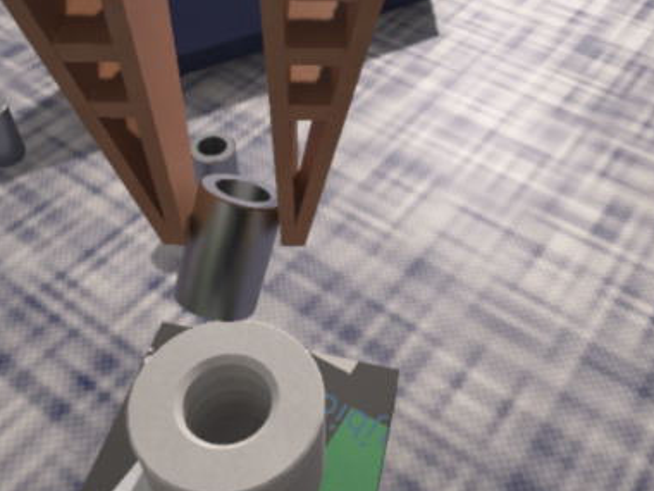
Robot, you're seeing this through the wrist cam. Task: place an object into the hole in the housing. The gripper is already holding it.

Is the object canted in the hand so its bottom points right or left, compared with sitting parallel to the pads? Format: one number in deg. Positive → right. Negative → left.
-16

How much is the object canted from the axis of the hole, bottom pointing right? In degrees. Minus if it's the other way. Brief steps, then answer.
Bottom at (215, 299)
10 mm back along its center line: (232, 230)
If it were straight, that would be at (205, 249)
The difference has a component of 31.2 px right
At about 8.27 px/mm, that's 31.2 / 8.27 = 3.8 mm
Its top leans asin(3.8 / 10) = 22° that way, so its bottom points left
Final answer: -22

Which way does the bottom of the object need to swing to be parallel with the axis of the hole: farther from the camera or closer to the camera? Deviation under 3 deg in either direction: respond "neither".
Farther

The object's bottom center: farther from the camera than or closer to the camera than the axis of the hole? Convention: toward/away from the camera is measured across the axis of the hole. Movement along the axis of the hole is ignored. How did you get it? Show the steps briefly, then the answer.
Bottom at (215, 299), hole at (226, 399)
Gap along the axis ≈ 16.7 mm
Pushed straight in, it lands at (228, 367)
Its miss has a component of 30.5 px farther from the camera
Scale that way ≈ 5.99 px/mm
Offset = 30.5 / 5.99 = 5.1 mm
Final answer: Farther
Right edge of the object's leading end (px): (255, 304)
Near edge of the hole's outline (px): (234, 440)
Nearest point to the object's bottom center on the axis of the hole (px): (212, 332)
